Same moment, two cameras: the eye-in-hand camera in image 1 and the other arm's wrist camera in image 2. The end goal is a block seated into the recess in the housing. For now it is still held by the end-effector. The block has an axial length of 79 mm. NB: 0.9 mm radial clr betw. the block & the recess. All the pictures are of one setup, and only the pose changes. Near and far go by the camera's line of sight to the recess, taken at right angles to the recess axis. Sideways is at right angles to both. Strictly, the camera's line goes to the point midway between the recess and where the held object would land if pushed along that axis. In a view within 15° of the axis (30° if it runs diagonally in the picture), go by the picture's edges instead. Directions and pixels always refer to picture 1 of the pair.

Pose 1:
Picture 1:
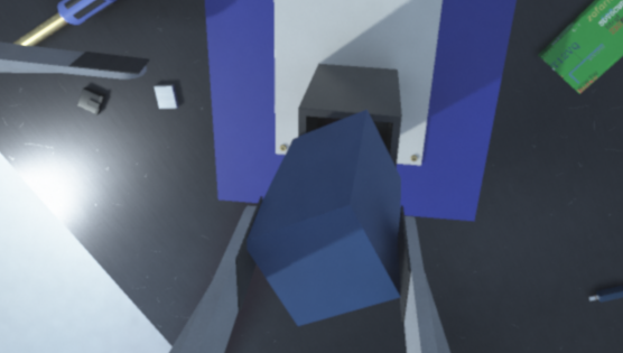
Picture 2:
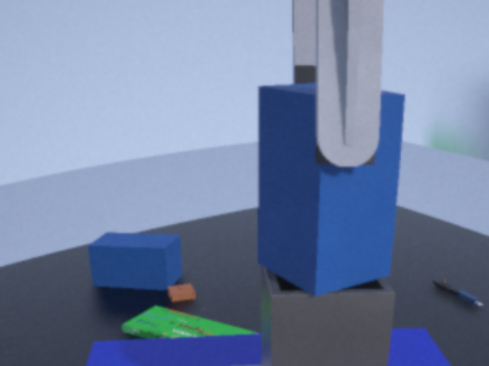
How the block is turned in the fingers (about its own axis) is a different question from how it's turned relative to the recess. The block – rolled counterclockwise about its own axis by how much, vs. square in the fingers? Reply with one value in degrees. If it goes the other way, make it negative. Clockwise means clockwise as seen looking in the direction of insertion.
29
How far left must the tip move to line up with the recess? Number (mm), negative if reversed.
0.0
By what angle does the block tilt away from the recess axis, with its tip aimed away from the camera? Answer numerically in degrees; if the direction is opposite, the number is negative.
0

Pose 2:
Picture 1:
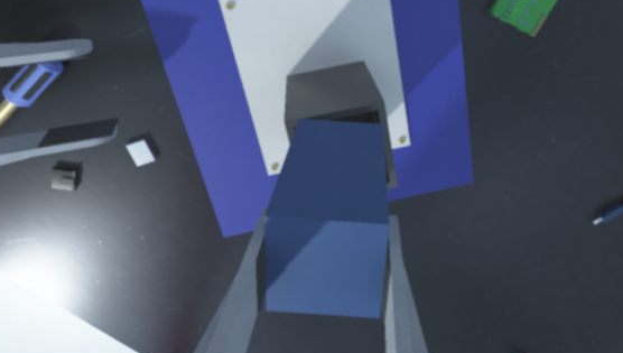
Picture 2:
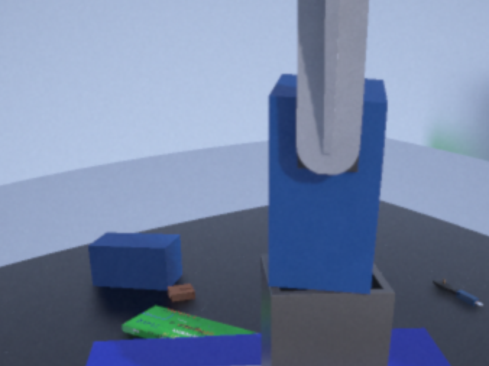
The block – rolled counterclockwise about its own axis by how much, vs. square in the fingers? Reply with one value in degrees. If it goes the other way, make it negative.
0
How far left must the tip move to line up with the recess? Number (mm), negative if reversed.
-2.6

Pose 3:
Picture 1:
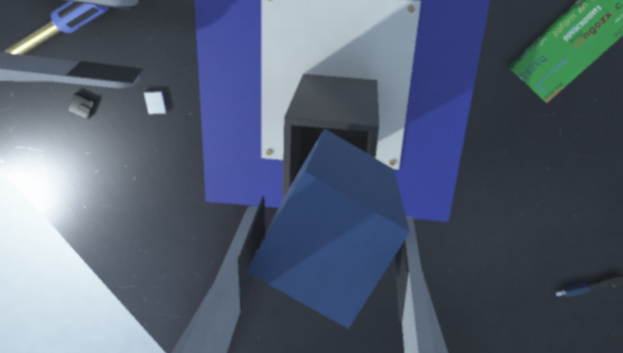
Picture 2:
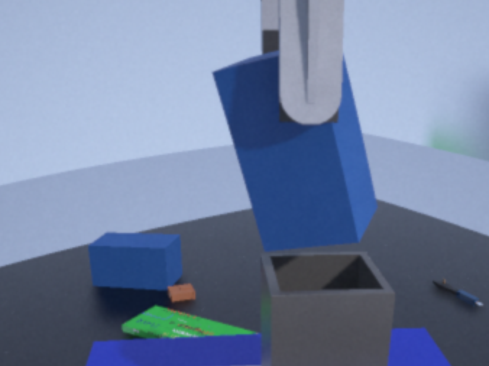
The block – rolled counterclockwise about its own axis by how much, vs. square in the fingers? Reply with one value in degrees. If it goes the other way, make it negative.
-27
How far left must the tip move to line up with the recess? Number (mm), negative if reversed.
6.9
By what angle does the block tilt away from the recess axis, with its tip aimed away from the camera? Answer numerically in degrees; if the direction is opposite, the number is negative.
15

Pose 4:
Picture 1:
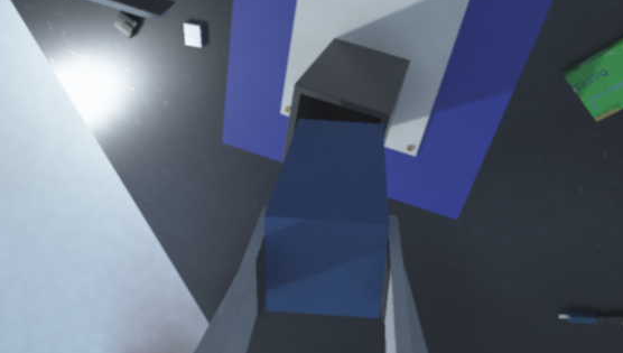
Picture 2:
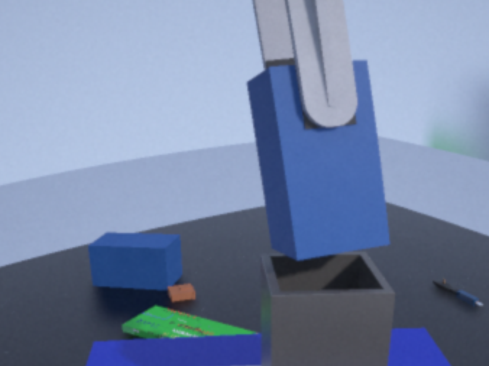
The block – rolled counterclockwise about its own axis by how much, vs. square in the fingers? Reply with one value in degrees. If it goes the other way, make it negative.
0
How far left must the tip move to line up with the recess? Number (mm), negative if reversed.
7.2
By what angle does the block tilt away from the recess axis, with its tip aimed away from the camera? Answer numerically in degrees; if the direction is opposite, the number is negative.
9

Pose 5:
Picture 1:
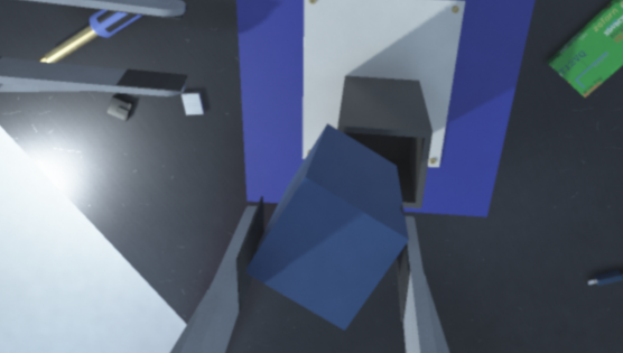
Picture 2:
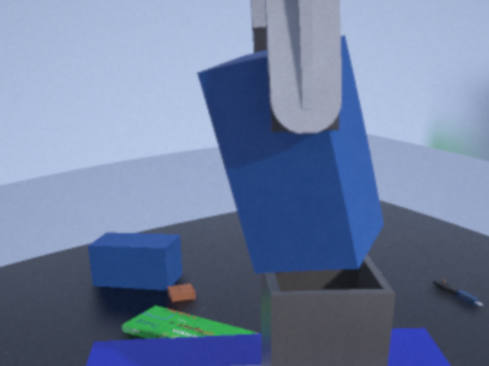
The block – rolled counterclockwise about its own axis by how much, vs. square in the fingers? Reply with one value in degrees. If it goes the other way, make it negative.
-29
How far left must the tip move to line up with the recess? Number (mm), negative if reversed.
-21.9
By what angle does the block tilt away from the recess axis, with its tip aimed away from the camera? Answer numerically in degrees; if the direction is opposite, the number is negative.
14
